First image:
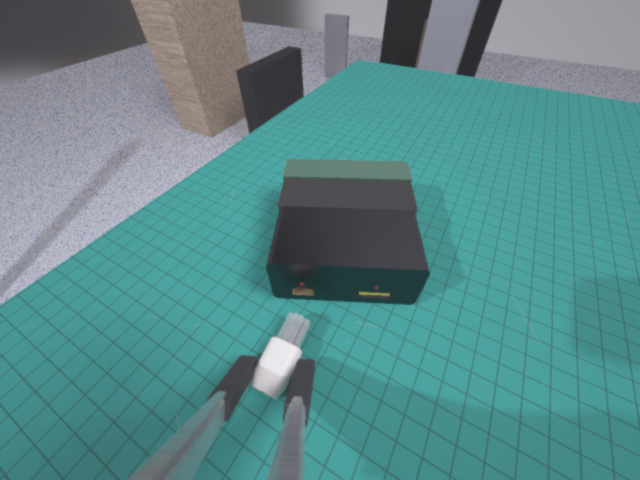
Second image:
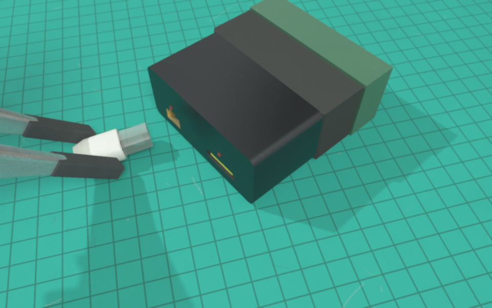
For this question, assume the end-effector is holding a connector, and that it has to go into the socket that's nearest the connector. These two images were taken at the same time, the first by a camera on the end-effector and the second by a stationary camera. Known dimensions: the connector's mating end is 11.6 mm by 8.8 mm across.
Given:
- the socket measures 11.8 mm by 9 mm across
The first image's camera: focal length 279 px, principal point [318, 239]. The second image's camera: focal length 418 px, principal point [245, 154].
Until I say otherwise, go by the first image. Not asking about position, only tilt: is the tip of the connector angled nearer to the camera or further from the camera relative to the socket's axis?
nearer
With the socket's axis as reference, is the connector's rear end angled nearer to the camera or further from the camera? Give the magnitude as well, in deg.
7.8 deg further
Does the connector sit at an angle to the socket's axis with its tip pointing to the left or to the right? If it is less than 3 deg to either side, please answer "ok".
right
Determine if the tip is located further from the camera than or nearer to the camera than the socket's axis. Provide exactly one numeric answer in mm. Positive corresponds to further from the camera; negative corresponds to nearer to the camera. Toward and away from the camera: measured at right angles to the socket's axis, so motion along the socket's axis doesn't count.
1.1
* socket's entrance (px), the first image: [302, 292]
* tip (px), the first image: [300, 318]
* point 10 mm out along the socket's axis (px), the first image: [301, 307]
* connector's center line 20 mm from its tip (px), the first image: [282, 353]
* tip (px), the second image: [149, 134]
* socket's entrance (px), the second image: [173, 118]
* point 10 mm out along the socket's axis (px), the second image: [157, 127]
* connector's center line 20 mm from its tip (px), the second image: [112, 146]
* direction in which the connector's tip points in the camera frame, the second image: [0.93, -0.33, 0.15]
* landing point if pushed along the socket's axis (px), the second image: [173, 120]
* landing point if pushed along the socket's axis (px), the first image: [303, 293]
